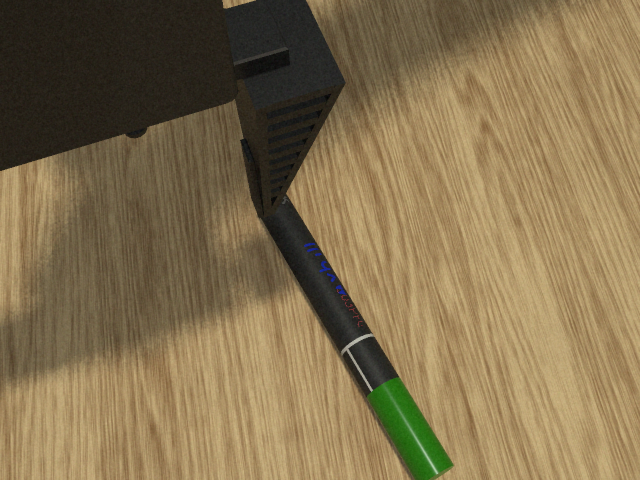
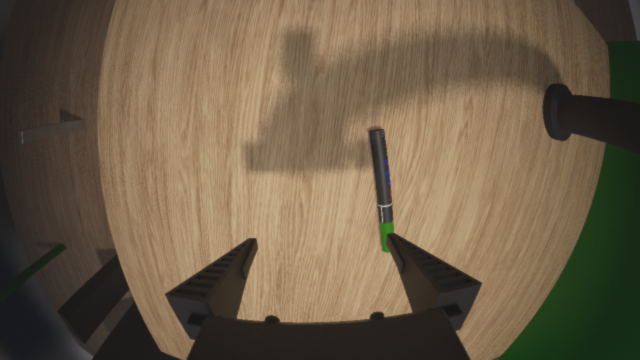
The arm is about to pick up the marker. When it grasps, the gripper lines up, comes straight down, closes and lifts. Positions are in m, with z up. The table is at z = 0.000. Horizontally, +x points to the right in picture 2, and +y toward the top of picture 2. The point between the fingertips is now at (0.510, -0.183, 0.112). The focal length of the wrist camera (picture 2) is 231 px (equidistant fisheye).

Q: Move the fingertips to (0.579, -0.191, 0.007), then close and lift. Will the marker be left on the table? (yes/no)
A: no

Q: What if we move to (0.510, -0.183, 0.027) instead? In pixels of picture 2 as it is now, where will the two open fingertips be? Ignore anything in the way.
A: (278, 196) and (362, 193)

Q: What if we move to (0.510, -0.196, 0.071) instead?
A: (270, 230) and (371, 227)

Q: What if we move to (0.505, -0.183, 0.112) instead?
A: (251, 242) and (379, 239)

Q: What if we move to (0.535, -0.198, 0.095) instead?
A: (300, 249) and (410, 242)

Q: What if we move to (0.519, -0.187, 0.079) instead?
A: (280, 225) and (385, 220)

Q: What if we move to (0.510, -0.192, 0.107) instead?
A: (260, 251) and (382, 246)

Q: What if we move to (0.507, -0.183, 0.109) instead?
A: (254, 240) and (381, 236)

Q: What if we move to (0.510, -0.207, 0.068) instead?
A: (272, 240) and (369, 237)
